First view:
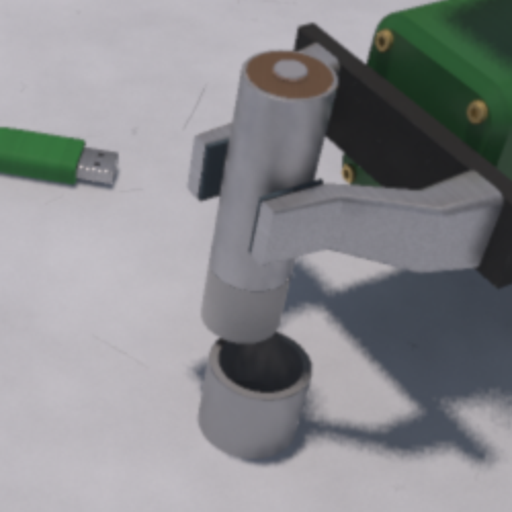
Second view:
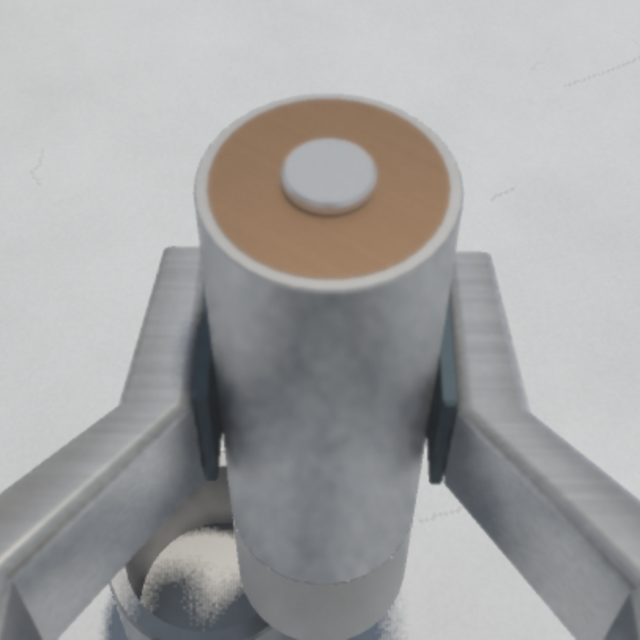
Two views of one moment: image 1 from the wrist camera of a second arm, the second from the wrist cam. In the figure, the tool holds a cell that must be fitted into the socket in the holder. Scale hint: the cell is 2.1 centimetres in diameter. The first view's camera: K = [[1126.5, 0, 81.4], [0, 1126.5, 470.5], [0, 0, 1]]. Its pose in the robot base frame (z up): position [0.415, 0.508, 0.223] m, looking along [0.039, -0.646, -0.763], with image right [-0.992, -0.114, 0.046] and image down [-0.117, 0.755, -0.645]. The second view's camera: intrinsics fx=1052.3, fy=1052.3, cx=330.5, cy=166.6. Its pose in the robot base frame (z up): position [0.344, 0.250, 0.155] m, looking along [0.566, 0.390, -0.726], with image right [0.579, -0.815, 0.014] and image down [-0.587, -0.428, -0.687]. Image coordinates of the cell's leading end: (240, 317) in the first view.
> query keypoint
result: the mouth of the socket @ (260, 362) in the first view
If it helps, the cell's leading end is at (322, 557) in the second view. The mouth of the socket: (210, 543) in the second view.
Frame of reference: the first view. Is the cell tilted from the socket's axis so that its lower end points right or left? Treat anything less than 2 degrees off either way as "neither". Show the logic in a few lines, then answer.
Lower end at (240, 317)
50 mm back along its center line: (273, 153)
If it were straight, that would be at (273, 153)
The difference has a component of 0.0 px right
At about 4.39 px/mm, that's 0.0 / 4.39 = 0.0 mm
Its upper end leans asin(0.0 / 50) = 0° that way
Final answer: neither
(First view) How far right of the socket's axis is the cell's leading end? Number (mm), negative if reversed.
-7.7
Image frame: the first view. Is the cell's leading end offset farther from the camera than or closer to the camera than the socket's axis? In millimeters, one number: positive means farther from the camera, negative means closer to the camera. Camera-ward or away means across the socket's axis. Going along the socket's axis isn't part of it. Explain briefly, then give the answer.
The first view: lower end at (240, 317), socket at (260, 362)
The second view: lower end at (322, 557), socket at (210, 543)
Let g be the gap along the axis, d the offset away from the first view's camera, and s the offset to the right in the first view
s ≈ -7.7 mm
In the first view it looks 10.4 mm out along the axis: 0.73 g + 0.68 d + 0.01 s = 10.4
In the second view it looks -4.5 mm out along the axis: 0.41 g - 0.76 d - 0.51 s = -4.5
Solving: g = 2.7 mm, d = 12.5 mm
Final answer: 12.5
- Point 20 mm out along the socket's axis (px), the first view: (274, 303)
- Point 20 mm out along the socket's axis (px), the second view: (198, 470)
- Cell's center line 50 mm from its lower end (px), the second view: (326, 329)
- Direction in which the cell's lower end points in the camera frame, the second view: [-0.01, 0.69, 0.73]
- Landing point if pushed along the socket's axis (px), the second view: (321, 566)
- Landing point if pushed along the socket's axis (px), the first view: (238, 324)
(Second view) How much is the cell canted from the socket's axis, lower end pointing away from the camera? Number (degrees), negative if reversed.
0
